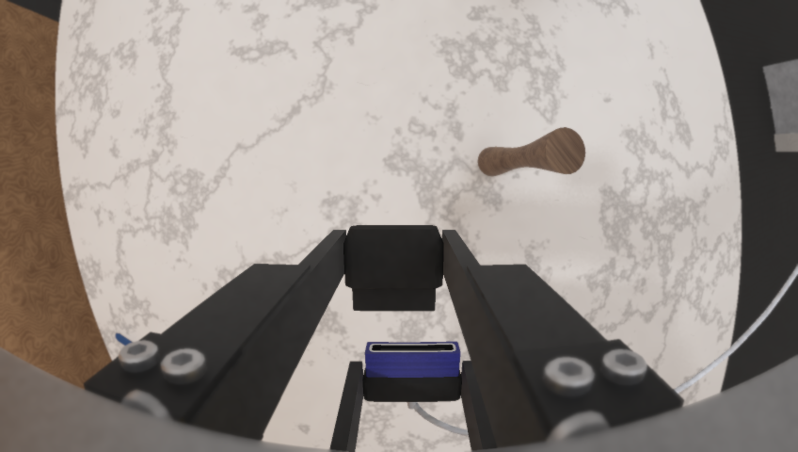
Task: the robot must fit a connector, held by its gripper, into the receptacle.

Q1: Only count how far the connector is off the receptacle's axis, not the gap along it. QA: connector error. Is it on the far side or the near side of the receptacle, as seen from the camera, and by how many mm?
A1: Far side, 3.5 mm
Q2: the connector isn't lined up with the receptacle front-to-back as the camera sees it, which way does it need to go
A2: forward, toward the camera
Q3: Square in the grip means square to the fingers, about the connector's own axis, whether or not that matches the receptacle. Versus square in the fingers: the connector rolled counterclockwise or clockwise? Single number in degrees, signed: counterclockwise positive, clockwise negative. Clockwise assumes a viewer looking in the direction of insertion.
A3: 0
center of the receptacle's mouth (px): (412, 348)
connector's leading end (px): (394, 309)
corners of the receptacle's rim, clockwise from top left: (372, 344), (452, 344), (453, 350), (371, 350)
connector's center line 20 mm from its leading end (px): (393, 258)
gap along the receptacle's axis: 15.0 mm
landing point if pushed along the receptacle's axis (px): (394, 343)
